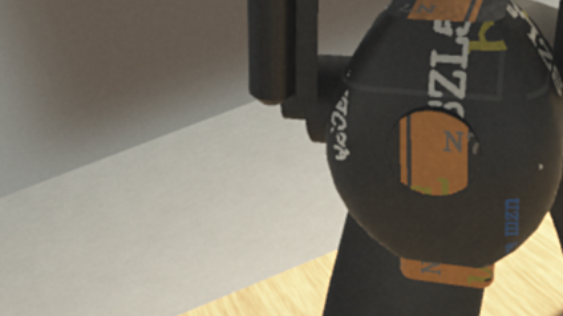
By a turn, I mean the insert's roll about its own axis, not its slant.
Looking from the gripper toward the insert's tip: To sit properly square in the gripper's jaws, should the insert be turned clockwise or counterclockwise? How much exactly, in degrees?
19° counterclockwise
